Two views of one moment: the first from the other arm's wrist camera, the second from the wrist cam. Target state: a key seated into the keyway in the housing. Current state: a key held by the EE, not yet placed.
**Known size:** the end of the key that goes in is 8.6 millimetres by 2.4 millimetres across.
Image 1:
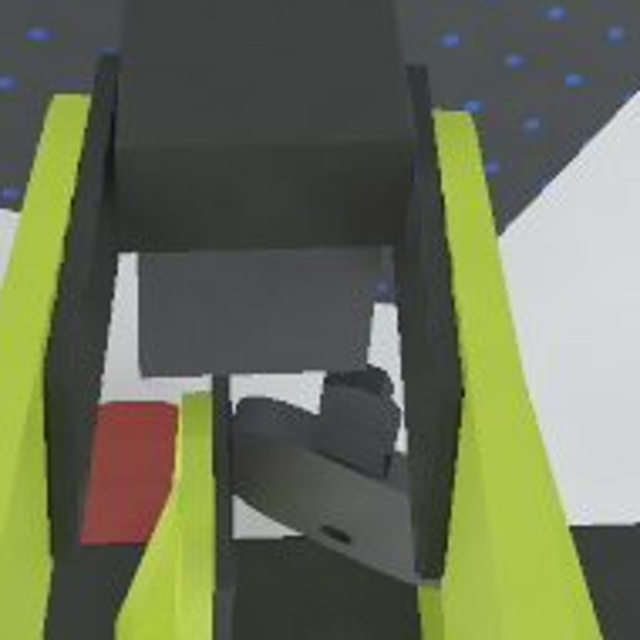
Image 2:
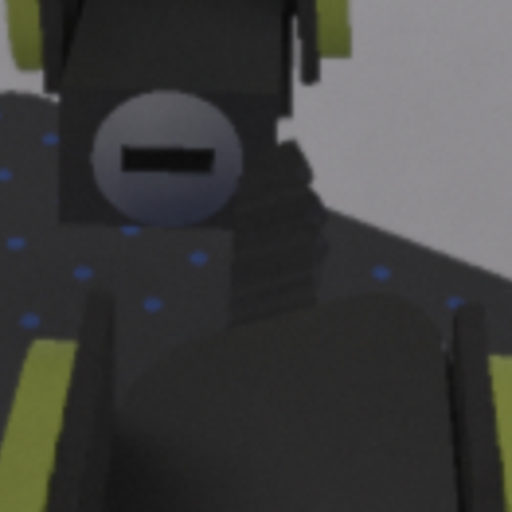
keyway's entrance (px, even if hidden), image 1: (250, 291)
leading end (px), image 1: (370, 378)
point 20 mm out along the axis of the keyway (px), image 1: (244, 403)
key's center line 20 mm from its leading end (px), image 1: (355, 450)
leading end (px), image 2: (286, 151)
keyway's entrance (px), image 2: (167, 159)
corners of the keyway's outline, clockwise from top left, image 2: (121, 145), (214, 148), (213, 174), (120, 171)
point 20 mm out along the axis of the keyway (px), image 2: (144, 299)
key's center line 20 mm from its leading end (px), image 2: (281, 329)
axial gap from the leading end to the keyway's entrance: 5.8 mm
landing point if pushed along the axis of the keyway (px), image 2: (288, 115)
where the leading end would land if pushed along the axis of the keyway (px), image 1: (374, 344)
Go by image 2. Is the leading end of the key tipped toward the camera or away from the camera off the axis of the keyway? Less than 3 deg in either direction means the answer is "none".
toward
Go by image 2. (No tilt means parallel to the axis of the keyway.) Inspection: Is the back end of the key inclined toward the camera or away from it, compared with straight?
The back end is inclined 9° away from the camera.
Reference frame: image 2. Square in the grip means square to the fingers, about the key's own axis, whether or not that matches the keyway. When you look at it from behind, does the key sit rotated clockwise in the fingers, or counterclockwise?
counterclockwise
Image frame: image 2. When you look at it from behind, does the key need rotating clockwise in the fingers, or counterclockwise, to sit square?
clockwise
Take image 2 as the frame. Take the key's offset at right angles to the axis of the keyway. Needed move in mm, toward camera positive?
-5.9 mm
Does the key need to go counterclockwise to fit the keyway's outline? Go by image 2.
No
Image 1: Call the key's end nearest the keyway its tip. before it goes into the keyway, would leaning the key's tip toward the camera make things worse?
yes
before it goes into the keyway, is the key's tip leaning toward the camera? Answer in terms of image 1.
yes
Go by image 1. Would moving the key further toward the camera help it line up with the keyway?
No
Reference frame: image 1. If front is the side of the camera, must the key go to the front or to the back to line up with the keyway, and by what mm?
To the back, 3.1 mm.
